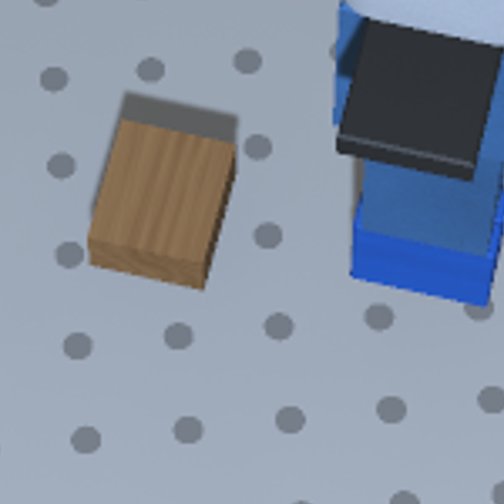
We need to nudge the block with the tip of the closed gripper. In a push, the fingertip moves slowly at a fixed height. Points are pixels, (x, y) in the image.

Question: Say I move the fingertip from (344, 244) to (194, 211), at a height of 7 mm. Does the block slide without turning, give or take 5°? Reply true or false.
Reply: true
